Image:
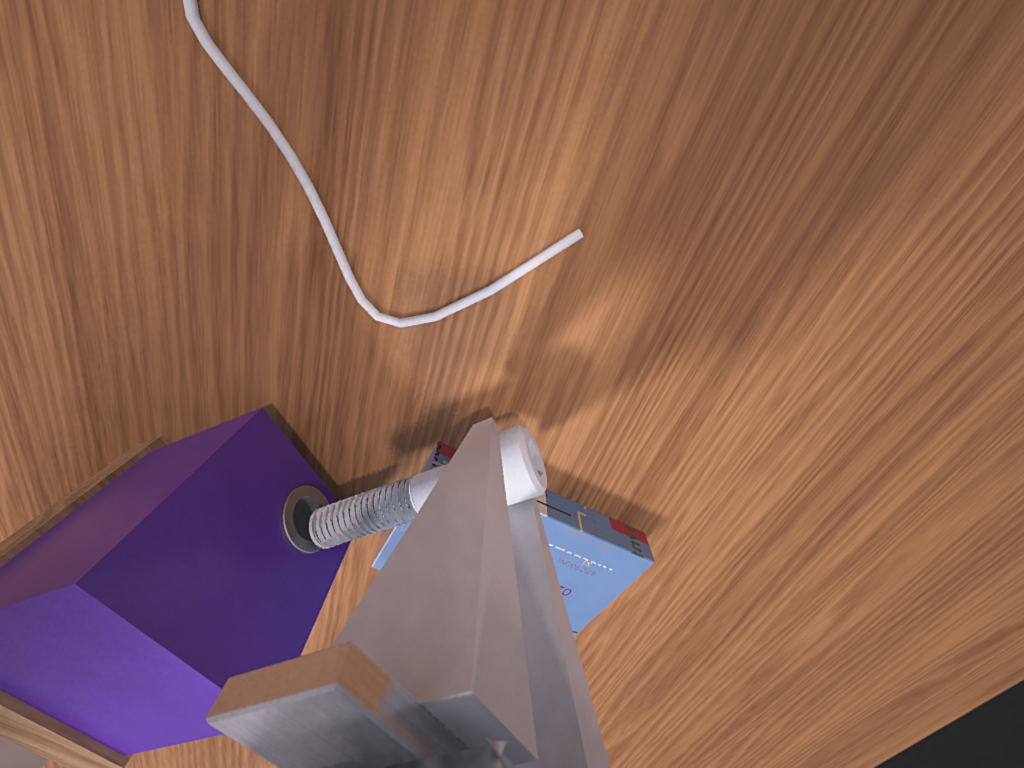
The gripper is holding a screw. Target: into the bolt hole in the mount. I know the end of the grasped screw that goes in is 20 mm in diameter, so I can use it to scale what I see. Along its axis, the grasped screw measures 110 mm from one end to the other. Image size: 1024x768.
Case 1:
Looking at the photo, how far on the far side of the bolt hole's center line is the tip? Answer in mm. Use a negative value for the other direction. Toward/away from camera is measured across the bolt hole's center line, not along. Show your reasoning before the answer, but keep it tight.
Tip at (323, 527), bolt hole at (310, 517)
Gap along the axis ≈ 1.9 mm
Pushed straight in, it lands at (319, 528)
Its miss has a component of 7.0 px away from the camera
Scale that way ≈ 1.54 px/mm
Offset = 7.0 / 1.54 = 4.5 mm
=> 4.5
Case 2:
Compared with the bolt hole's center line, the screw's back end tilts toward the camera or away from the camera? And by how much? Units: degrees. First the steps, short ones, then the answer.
If it were straight, the screw would be seen about 51° from end-on
It's seen about 50° from end-on
Its back end leans 51 - 50 = 1° toward the camera, so its tip points away from the camera
=> toward, 1°
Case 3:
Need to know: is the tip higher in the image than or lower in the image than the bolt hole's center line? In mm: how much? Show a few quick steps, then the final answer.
Tip at (323, 527), bolt hole at (310, 517)
Gap along the axis ≈ 1.9 mm
Pushed straight in, it lands at (319, 528)
Its miss has a component of 13.4 px down in the image
Scale that way ≈ 2.13 px/mm
Offset = 13.4 / 2.13 = 6.3 mm
=> lower, 6.3 mm
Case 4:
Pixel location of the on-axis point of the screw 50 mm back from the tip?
(413, 498)
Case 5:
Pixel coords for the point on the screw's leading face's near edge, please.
(309, 532)
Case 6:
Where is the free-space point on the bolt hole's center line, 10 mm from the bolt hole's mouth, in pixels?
(328, 512)
